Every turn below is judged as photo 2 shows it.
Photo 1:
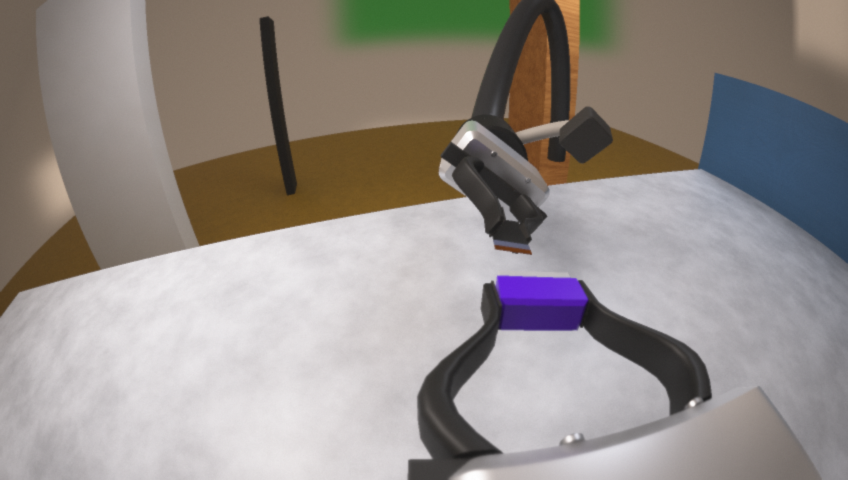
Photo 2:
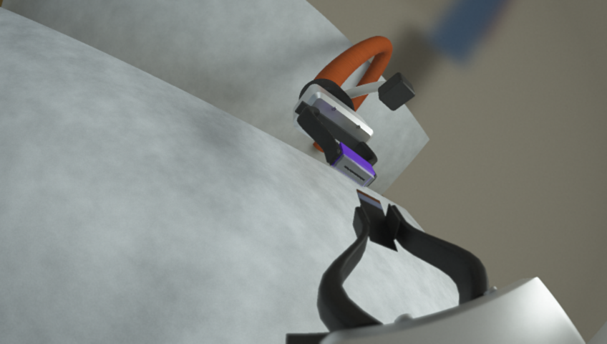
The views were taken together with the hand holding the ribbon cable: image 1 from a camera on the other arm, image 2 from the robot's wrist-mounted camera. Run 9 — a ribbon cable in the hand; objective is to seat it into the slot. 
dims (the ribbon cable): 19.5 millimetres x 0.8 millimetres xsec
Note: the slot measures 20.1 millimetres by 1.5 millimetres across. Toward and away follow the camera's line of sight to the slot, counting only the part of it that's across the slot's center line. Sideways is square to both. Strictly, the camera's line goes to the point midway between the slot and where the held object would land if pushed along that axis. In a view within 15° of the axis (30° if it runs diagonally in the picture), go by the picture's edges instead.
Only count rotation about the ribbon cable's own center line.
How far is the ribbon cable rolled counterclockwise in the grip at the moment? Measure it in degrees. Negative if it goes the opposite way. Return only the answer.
-28
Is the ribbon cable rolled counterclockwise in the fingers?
No
